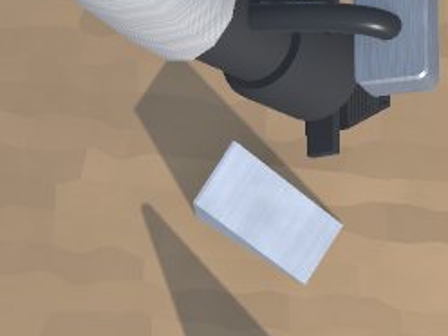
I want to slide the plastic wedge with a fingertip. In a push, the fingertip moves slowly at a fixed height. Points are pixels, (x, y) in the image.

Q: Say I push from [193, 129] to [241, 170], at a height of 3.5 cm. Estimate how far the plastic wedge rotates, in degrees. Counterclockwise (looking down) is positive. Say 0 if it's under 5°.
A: -8
